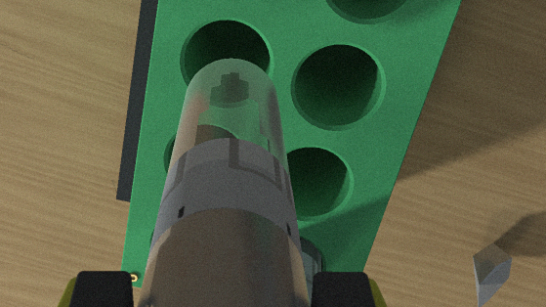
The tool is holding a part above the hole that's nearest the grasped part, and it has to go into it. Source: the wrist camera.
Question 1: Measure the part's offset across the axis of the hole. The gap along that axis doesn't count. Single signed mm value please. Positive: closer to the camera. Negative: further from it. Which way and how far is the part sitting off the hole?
1.0

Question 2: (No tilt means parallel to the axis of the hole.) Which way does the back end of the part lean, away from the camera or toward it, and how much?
Toward the camera, 7 degrees.

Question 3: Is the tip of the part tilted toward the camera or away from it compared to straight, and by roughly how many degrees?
Away from the camera, 7°

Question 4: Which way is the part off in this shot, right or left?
It's off to the right.

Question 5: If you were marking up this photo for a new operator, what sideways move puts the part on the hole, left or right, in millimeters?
Left, 4.2 mm

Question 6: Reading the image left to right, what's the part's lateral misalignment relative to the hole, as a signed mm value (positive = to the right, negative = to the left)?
+4.2 mm

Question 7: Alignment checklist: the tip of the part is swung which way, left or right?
left

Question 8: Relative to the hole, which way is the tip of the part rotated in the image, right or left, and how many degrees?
Left, 3 degrees

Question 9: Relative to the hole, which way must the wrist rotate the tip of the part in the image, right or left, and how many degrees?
Right, 3 degrees
